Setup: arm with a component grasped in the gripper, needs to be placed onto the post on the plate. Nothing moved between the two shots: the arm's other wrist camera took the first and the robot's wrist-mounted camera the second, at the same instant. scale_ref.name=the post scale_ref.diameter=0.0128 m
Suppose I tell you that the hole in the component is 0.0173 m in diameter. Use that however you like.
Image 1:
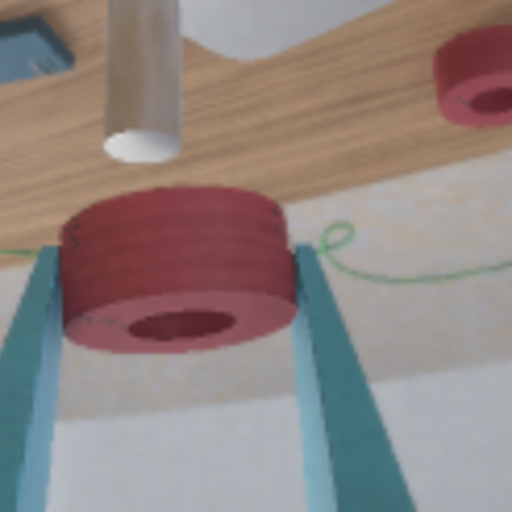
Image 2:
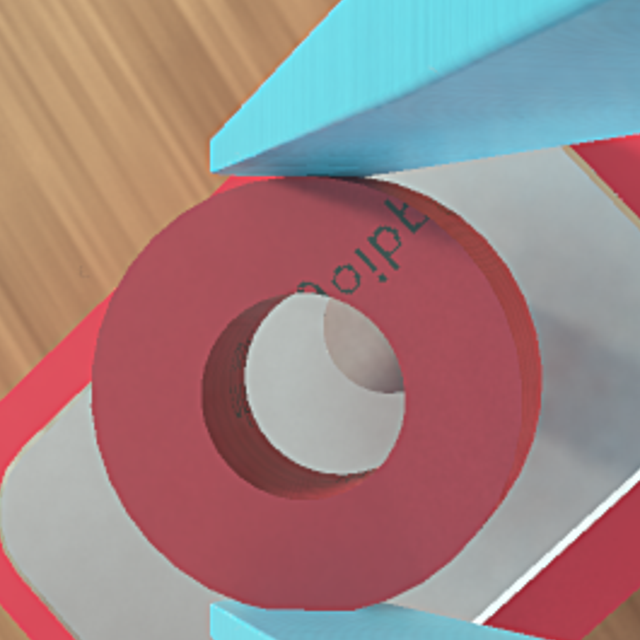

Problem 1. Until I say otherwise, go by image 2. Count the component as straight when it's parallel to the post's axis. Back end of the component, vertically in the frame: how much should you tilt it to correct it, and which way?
4.6°, up
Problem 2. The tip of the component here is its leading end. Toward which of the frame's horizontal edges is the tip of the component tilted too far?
Toward the top edge
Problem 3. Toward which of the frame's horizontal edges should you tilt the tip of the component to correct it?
Toward the bottom edge
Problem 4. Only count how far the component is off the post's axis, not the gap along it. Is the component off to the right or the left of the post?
It's off to the left.
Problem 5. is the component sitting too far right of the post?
no
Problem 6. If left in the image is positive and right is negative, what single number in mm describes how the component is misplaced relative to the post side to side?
+2.3 mm
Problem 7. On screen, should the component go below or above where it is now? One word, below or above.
above
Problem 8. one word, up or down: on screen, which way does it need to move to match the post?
up
